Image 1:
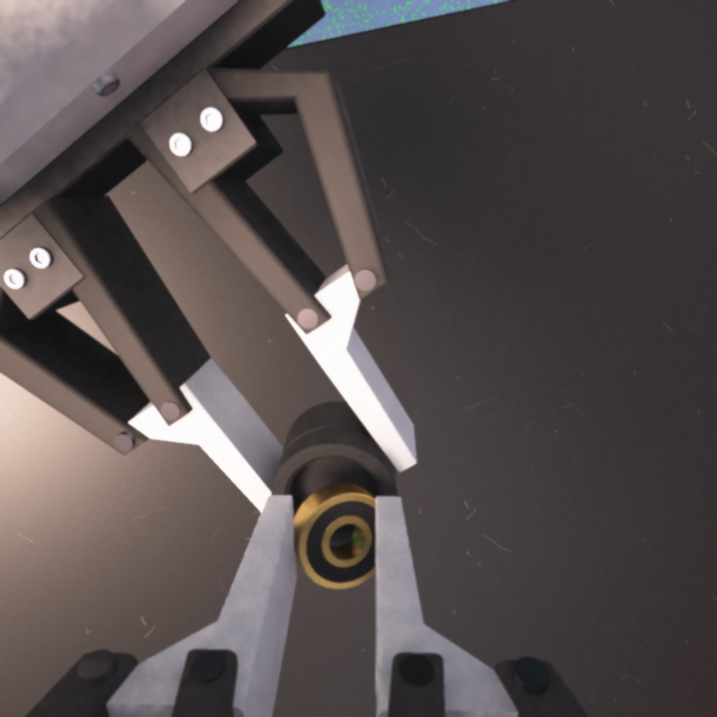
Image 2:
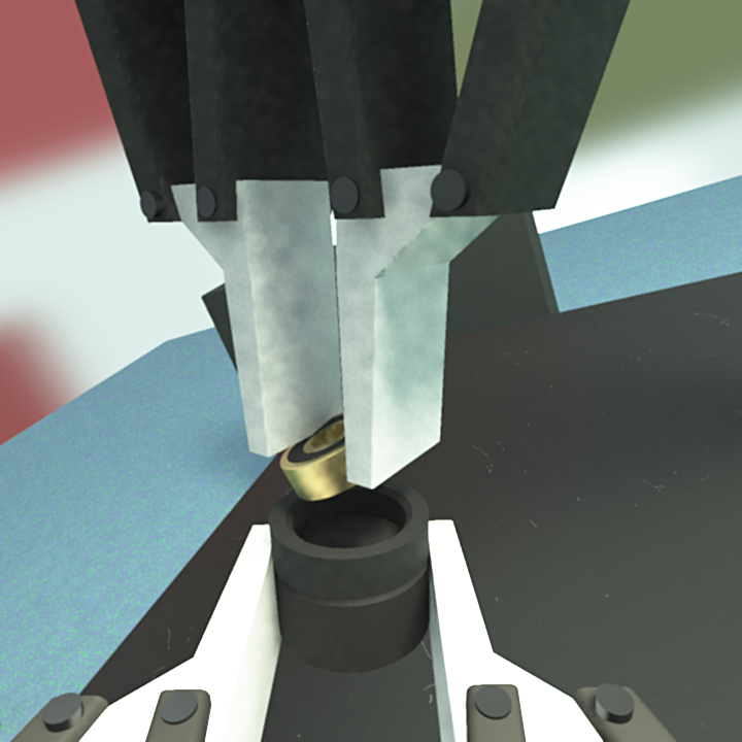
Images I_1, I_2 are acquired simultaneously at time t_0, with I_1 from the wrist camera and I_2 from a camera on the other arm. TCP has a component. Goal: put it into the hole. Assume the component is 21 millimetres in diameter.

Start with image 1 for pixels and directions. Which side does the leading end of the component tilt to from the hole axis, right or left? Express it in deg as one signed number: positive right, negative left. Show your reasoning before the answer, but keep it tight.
Leading end at (337, 529)
10 mm back along its center line: (352, 548)
If it were straight, that would be at (334, 560)
The difference has a component of 16.3 px right
At about 4.9 px/mm, that's 16.3 / 4.9 = 3.3 mm
Its tail end leans asin(3.3 / 10) = 19° that way, so its leading end points left
Answer: -19
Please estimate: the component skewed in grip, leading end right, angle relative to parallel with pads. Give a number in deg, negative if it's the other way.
-21
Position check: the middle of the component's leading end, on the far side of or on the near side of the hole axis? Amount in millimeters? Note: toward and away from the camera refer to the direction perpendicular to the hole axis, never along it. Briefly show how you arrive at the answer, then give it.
Image 1: leading end at (337, 529), hole at (334, 499)
Image 2: leading end at (346, 464), hole at (349, 511)
Let g be the gap along the axis, d the offset away from image 1's camera, and s the offset to the right in image 1
s ≈ 1.5 mm
In image 1 it looks 6.2 mm out along the axis: 0.57 g + 0.82 d - 0.01 s = 6.2
In image 2 it looks 8.5 mm out along the axis: 0.87 g + 0.35 d + 0.35 s = 8.5
Solving: g = 8.5 mm, d = 1.7 mm
Answer: 1.7 mm to the far side
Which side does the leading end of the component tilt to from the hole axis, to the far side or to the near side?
Far side
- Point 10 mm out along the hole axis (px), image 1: (331, 526)
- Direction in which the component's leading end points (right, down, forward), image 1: [-0.33, -0.11, 0.94]
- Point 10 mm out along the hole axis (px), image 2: (346, 463)
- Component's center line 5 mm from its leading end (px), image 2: (334, 442)
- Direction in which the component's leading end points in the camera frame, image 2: [0.46, 0.86, 0.23]
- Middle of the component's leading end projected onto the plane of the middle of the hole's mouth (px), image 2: (349, 506)
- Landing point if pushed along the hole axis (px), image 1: (339, 505)
